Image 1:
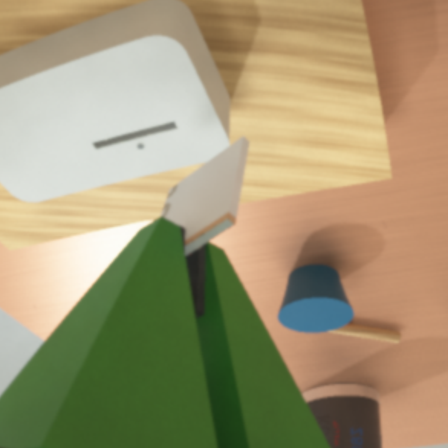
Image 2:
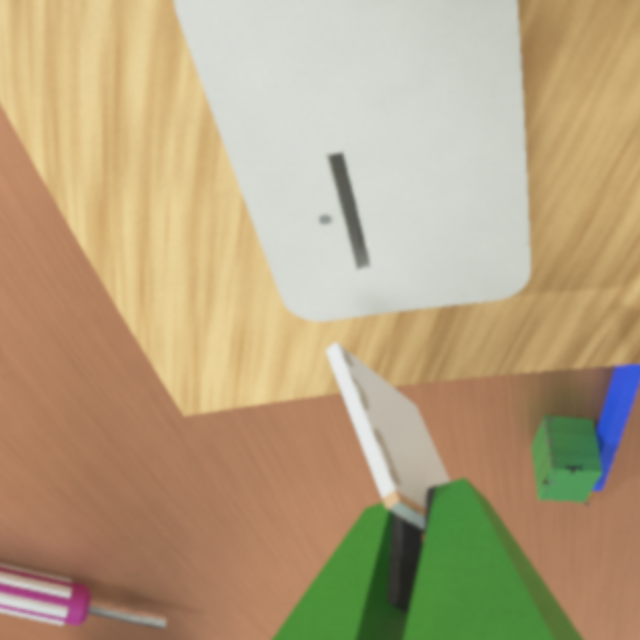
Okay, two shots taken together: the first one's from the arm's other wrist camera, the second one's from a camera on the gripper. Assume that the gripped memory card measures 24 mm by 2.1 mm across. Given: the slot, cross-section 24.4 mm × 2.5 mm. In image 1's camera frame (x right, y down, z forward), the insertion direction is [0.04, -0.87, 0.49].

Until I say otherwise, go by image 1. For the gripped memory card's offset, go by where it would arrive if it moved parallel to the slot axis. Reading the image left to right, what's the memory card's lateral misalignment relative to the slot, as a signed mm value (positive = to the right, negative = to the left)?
+19.3 mm
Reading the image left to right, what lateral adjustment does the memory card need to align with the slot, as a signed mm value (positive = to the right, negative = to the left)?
-19.3 mm
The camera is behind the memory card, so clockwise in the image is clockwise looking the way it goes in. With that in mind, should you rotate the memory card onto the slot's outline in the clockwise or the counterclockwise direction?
Rotate it in the clockwise direction.
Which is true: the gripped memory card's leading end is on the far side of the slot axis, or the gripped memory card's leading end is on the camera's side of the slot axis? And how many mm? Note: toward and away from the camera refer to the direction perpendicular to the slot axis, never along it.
Camera's side, 10.1 mm
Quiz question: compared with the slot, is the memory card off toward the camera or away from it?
Toward it
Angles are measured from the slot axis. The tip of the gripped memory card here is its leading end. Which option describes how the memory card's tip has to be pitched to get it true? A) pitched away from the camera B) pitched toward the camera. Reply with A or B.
B
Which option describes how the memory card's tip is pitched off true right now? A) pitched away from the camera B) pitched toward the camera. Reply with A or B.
A
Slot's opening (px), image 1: (133, 135)
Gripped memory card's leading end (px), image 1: (208, 165)
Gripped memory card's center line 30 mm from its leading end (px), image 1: (186, 245)
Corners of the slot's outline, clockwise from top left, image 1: (92, 143), (174, 121), (177, 128), (96, 149)
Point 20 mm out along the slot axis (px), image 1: (124, 192)
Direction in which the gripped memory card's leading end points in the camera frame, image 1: [0.14, -0.69, 0.71]
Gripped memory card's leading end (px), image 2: (373, 378)
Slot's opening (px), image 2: (350, 214)
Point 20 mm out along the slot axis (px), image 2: (345, 297)
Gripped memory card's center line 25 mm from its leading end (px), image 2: (421, 493)
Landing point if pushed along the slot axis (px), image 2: (374, 307)
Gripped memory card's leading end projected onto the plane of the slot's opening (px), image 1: (210, 116)
